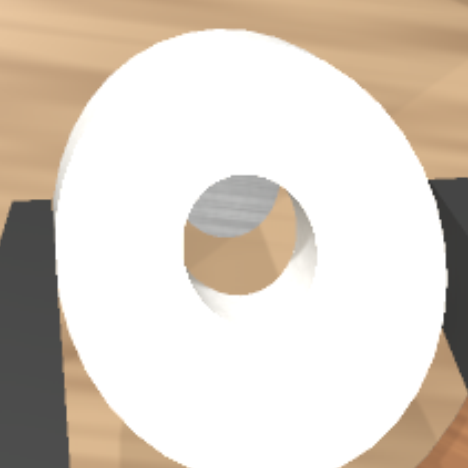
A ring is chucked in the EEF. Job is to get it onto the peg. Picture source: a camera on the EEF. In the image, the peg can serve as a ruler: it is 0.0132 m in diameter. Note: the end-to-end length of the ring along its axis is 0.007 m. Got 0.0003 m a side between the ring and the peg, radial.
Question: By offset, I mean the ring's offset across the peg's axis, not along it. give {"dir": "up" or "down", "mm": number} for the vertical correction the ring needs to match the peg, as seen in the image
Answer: {"dir": "up", "mm": 4.3}

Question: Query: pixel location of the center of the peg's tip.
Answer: (225, 172)

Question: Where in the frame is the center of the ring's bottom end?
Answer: (233, 223)

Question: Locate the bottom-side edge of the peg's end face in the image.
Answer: (228, 237)

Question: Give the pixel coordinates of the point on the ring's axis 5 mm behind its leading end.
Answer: (245, 242)

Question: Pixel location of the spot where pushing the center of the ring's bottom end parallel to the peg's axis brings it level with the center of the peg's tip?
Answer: (225, 214)

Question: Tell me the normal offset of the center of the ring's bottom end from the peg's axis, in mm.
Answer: 4.3 mm
